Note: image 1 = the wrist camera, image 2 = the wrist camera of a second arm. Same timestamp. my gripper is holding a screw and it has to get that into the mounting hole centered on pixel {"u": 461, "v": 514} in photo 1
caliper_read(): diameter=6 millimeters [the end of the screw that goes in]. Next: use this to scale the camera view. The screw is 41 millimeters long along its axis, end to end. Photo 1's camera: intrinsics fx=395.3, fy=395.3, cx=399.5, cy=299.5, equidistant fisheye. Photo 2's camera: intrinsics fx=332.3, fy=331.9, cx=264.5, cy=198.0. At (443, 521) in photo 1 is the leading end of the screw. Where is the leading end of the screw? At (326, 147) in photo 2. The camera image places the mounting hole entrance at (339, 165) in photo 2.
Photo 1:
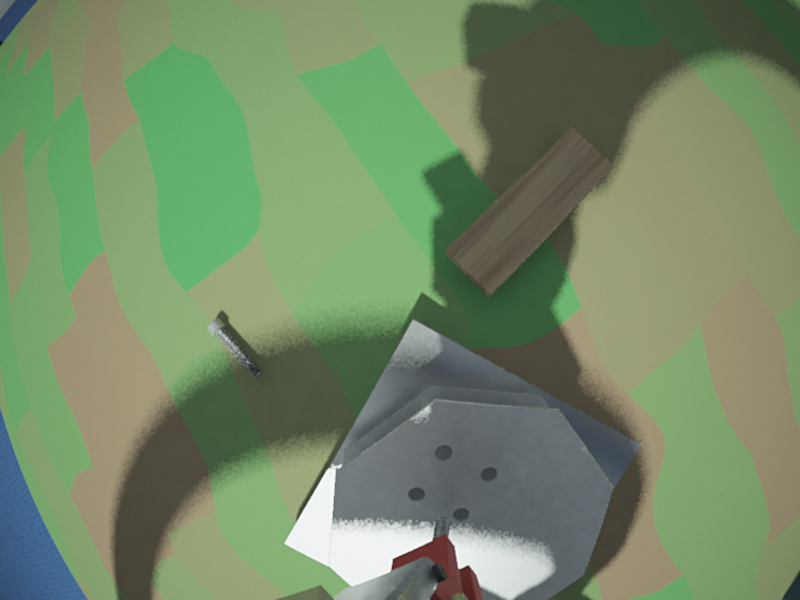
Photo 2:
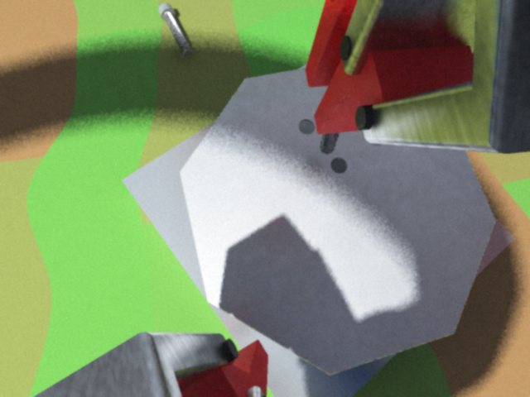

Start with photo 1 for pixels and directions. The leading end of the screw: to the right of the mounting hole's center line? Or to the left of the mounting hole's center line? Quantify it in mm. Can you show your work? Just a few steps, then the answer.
Tip at (443, 521), mounting hole at (461, 514)
Gap along the axis ≈ 7.1 mm
Pushed straight in, it lands at (442, 512)
Its miss has a component of 18.6 px to the left
Scale that way ≈ 2.38 px/mm
Offset = 18.6 / 2.38 = 7.8 mm
Final answer: 7.8 mm left
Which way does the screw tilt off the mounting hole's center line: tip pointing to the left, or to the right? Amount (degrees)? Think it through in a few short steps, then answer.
Tip at (443, 521)
10 mm back along its center line: (440, 534)
If it were straight, that would be at (445, 534)
The difference has a component of 4.0 px to the left
At about 2.63 px/mm, that's 4.0 / 2.63 = 1.5 mm
Its back end leans asin(1.5 / 10) = 9° that way, so its tip points to the right
Final answer: 9° right
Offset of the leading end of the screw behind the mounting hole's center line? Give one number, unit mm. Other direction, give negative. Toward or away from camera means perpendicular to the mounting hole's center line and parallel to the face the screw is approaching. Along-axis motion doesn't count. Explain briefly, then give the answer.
Photo 1: tip at (443, 521), mounting hole at (461, 514)
Photo 2: tip at (326, 147), mounting hole at (339, 165)
Let g be the gap along the axis, d the offset away from photo 1's camera, and s the offset to the right in photo 1
s ≈ -7.8 mm
In photo 1 it looks 1.0 mm out along the axis: 0.53 g + 0.84 d + 0.04 s = 1.0
In photo 2 it looks 2.1 mm out along the axis: 0.45 g - 0.77 d + 0.44 s = 2.1
Solving: g = 7.2 mm, d = -3.0 mm
Final answer: -3.0
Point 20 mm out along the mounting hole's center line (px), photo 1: (467, 540)
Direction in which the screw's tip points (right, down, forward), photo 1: [0.18, 0.00, 0.98]
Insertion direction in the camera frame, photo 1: [0.03, 0.00, 1.00]
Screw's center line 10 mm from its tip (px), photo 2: (330, 135)
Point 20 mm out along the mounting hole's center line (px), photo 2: (356, 146)
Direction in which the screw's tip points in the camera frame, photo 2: [0.04, 0.31, 0.95]
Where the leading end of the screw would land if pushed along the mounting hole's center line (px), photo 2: (322, 154)
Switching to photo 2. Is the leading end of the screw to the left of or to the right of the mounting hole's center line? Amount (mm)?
7.0 mm left
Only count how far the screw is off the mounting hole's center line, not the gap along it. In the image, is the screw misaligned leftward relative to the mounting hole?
Yes
